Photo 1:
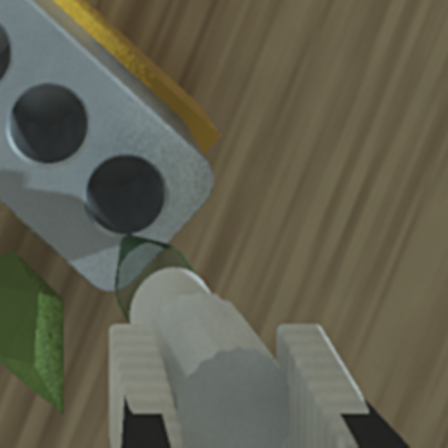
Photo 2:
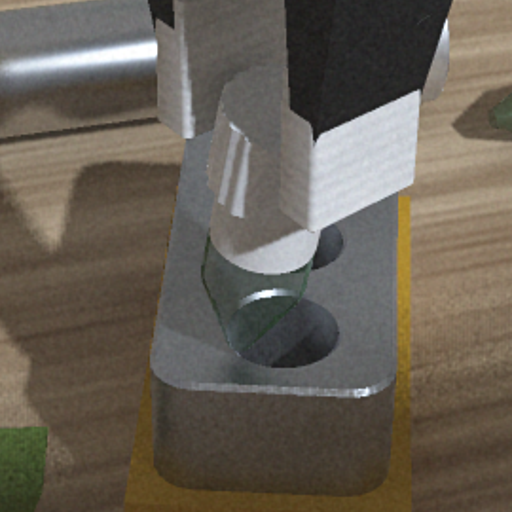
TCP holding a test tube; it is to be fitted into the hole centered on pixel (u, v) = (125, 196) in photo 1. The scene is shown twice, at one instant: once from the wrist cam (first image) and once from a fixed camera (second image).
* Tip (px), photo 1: (128, 243)
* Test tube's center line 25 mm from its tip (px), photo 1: (169, 310)
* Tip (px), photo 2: (238, 341)
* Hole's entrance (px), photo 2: (283, 327)
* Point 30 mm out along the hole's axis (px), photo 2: (286, 187)
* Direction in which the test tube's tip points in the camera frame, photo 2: [-0.19, 0.71, 0.68]
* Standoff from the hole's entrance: 2.4 mm
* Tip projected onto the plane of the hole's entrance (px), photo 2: (238, 352)
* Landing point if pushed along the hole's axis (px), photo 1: (127, 237)

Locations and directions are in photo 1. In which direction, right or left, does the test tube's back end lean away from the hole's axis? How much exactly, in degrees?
10.8° right

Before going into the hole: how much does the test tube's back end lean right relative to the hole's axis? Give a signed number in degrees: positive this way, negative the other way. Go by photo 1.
+10.8

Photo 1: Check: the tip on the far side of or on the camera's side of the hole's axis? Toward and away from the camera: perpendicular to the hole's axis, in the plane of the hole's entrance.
Far side

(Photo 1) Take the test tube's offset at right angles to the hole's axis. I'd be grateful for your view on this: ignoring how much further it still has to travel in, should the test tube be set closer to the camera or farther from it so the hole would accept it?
closer

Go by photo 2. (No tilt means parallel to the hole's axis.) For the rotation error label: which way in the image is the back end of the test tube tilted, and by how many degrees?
Right, 8.7°

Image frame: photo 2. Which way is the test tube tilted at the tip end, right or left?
Left
